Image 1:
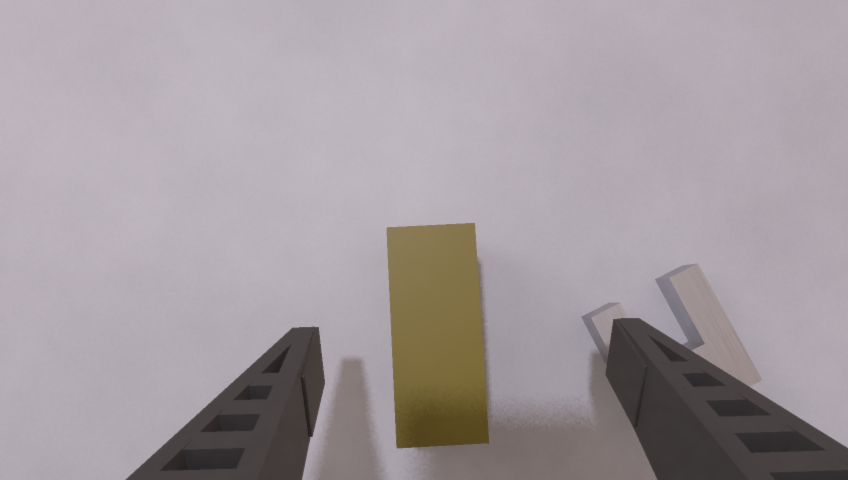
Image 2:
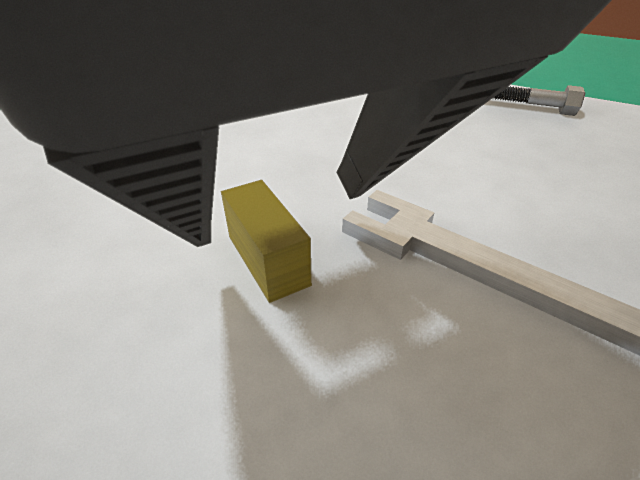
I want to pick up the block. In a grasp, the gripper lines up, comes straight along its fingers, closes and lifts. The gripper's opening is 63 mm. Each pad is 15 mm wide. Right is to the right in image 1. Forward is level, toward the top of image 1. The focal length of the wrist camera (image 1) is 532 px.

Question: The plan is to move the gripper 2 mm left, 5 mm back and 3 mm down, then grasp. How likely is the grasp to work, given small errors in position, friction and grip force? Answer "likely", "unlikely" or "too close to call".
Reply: too close to call

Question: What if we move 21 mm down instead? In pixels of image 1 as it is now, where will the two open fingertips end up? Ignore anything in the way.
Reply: (336, 347) and (580, 340)
